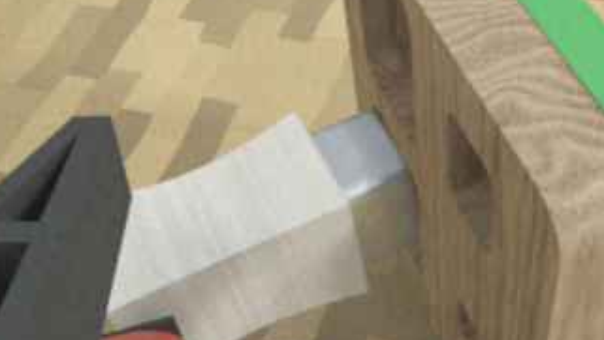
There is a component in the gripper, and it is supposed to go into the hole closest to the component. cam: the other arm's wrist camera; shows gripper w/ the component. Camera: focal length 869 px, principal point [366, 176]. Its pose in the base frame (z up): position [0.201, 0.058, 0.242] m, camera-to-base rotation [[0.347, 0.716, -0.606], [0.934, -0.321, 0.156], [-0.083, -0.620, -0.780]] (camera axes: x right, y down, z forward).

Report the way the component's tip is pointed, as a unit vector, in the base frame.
[-0.08, 1.00, 0.04]
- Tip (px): [395, 176]
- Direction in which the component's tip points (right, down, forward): [0.90, -0.40, 0.17]

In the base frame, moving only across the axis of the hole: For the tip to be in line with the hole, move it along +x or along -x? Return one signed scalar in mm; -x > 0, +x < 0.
-8.0
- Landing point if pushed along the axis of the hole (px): [451, 156]

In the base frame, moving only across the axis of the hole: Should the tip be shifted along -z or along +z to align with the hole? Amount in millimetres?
0.0 mm

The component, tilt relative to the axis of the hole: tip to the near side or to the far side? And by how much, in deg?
Far side, 1 degree

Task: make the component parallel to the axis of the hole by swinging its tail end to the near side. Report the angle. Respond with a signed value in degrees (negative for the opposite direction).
-1

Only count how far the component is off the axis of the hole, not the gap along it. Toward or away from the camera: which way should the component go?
Toward the camera
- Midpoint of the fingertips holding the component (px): [174, 284]

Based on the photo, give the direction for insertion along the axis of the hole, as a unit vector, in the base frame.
[0.00, 1.00, 0.00]
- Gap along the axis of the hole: 12.2 mm

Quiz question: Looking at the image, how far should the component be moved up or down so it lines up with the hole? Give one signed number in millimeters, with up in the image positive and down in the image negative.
-6.5 mm
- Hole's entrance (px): [468, 185]
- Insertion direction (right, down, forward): [0.93, -0.32, 0.16]
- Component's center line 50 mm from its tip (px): [157, 282]

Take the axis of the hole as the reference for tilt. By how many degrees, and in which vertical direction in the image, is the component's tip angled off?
5° up
